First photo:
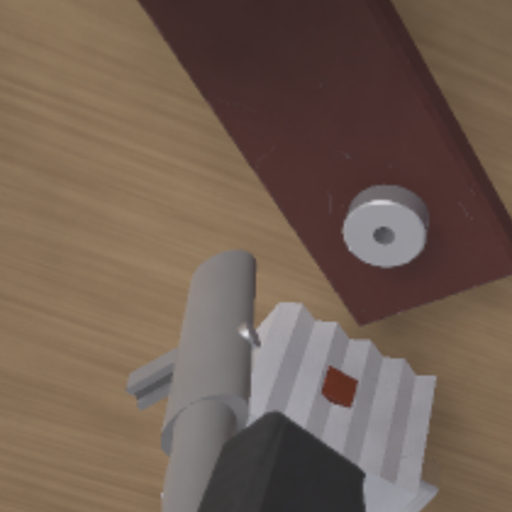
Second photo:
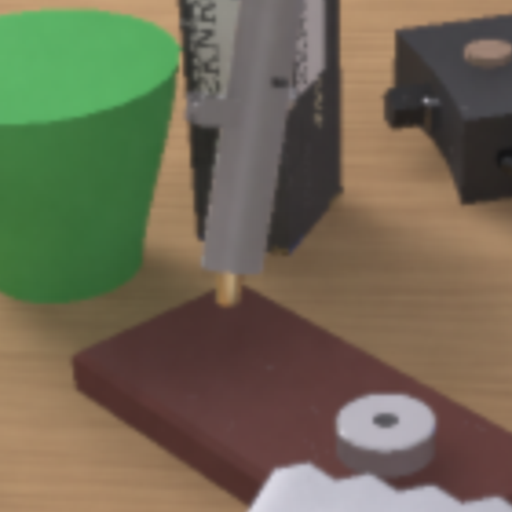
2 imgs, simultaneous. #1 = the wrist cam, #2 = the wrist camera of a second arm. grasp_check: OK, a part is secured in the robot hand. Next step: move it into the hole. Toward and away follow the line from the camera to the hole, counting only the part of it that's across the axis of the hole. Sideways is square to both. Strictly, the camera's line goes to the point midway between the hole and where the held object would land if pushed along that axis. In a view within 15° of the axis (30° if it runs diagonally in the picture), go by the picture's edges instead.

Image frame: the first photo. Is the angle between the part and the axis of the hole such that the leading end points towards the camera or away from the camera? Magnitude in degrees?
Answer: Away, 20°

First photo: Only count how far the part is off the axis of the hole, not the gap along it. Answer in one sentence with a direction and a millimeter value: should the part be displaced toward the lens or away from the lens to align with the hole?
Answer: It should be displaced 1.8 mm away from the lens.

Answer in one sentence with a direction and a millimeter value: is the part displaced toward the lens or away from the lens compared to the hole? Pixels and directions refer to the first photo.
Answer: It is displaced 1.8 mm toward the lens.

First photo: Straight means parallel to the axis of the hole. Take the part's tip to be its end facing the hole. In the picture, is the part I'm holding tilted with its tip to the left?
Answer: Yes
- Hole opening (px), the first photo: (384,235)
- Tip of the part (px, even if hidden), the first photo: (225,260)
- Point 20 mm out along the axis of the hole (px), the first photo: (362,314)
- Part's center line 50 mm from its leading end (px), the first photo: (202,453)
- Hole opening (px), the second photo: (385,420)
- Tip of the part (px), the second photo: (226,303)
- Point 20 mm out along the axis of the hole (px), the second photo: (386,303)
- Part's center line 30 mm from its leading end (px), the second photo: (258,91)
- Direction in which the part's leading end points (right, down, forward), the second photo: [-0.15, 0.92, 0.37]
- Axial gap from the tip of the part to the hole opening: 18.9 mm
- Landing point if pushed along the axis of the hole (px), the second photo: (233,412)
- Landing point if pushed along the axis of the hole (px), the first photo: (260,188)

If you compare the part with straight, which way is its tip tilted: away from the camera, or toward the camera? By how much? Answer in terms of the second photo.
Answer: Toward the camera, 19 degrees

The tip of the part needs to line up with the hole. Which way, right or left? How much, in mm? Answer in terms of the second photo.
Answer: Right, 23.2 mm

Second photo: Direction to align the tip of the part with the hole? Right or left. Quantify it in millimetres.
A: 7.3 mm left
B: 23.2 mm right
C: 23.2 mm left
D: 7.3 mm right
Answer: B
